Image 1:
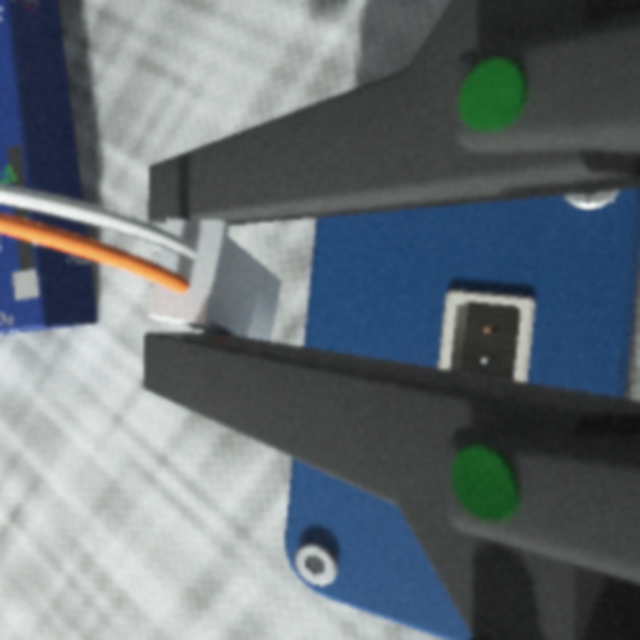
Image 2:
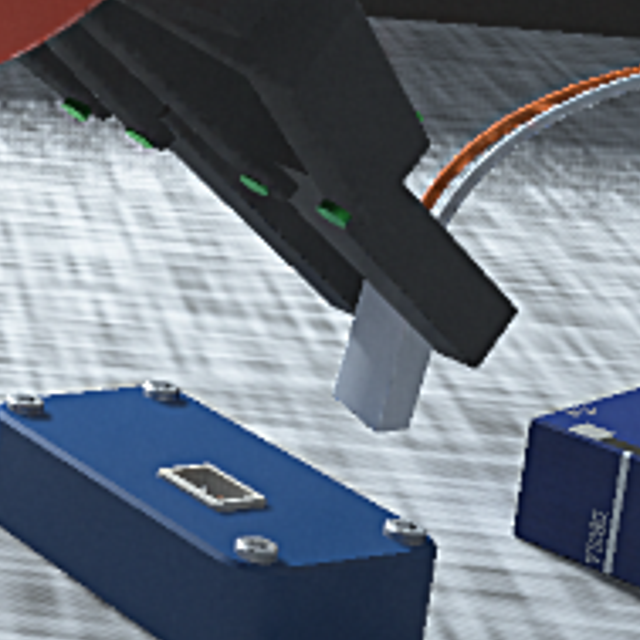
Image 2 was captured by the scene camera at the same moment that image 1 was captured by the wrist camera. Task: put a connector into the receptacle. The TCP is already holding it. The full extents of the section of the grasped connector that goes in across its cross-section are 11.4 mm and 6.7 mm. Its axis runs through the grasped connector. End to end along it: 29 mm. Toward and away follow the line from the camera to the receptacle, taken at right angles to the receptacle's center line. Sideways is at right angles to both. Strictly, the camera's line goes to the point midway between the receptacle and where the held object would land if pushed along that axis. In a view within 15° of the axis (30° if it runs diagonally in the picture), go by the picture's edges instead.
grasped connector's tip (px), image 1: [252, 312]
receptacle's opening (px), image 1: [484, 346]
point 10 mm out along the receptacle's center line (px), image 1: [474, 350]
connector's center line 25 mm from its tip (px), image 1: [196, 276]
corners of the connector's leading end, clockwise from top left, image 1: [237, 273], [283, 279], [269, 353], [223, 345]
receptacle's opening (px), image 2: [212, 483]
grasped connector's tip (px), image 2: [369, 412]
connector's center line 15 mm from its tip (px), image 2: [393, 332]
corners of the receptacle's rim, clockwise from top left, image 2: [168, 470], [207, 466], [256, 496], [217, 500]
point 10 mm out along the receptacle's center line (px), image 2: [220, 423]
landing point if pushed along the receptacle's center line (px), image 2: [361, 469]
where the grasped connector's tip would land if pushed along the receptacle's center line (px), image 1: [274, 311]

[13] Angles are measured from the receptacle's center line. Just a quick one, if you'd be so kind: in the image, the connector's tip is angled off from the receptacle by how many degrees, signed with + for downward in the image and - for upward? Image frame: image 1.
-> +12°

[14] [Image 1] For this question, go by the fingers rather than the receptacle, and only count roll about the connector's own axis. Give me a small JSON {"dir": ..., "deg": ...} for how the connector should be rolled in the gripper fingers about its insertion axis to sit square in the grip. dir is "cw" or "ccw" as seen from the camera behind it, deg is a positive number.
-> {"dir": "ccw", "deg": 6}

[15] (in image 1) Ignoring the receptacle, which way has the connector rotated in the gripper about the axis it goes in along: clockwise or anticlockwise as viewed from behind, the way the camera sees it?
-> clockwise

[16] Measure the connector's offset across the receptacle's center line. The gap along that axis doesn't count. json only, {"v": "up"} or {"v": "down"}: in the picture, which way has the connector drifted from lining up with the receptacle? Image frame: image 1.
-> {"v": "up"}

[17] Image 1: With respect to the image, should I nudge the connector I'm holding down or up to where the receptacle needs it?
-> down

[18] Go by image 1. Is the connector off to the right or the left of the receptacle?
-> It's off to the left.

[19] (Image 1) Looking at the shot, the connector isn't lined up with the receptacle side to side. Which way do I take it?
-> Right

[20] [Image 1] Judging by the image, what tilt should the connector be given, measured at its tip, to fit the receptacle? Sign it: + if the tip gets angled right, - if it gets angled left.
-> 3°
